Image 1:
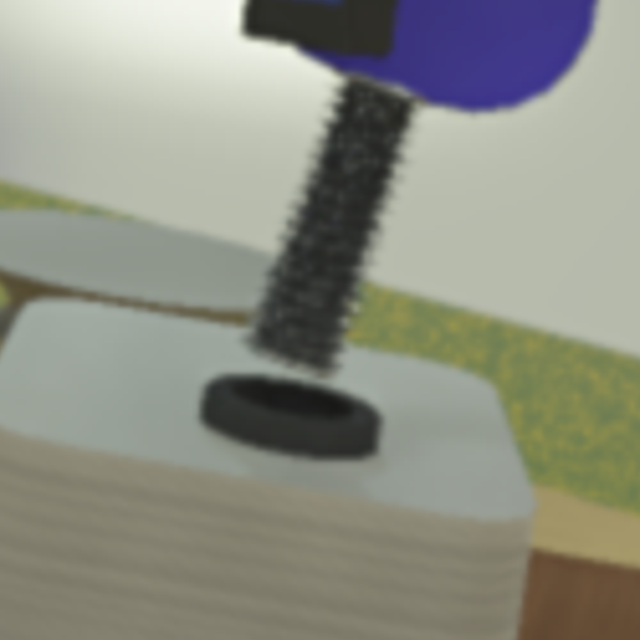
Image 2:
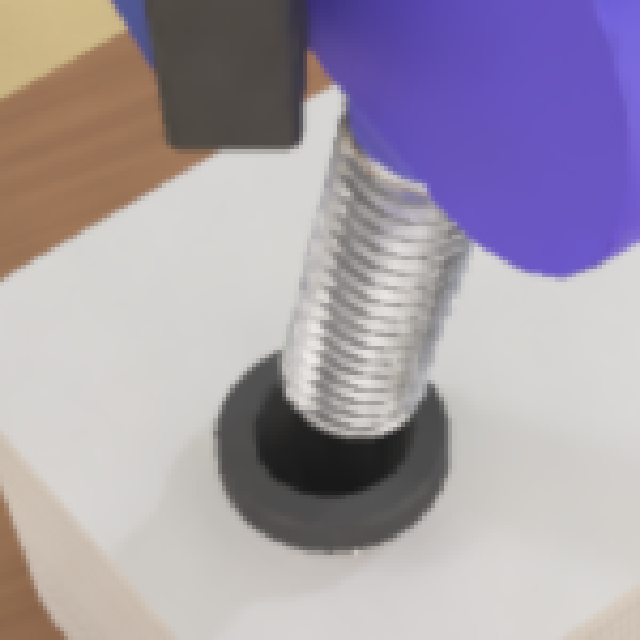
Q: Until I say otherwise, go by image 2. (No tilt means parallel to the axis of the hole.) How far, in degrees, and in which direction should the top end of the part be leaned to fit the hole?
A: 11° to the left
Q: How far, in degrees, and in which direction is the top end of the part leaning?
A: 11° to the right
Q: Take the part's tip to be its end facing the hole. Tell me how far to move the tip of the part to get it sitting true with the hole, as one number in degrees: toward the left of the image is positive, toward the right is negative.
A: -11°
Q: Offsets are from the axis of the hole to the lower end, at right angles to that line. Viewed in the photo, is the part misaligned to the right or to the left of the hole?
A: Right
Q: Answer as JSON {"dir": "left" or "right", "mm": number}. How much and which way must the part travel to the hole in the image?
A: {"dir": "left", "mm": 2}
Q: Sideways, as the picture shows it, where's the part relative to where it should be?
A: Too far right
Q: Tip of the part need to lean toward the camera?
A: Yes
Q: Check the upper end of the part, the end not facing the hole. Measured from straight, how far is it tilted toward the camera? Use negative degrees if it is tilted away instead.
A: 5°
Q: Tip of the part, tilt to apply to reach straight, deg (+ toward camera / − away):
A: 5°
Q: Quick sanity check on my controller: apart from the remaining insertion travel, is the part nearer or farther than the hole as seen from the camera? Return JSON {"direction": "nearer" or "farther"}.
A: {"direction": "farther"}
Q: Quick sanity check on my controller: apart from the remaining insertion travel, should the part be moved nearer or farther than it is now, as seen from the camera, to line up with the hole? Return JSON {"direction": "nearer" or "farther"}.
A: {"direction": "nearer"}
